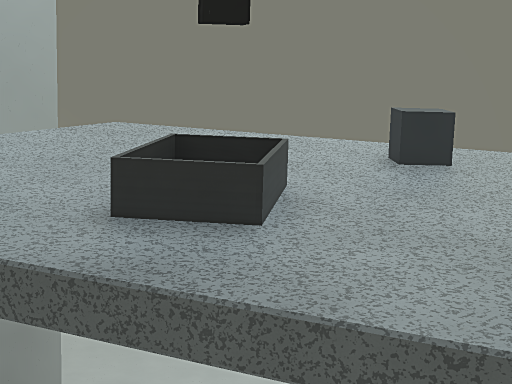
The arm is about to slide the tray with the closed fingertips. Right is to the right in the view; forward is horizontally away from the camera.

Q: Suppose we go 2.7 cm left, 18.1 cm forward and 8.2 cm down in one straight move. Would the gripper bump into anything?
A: No
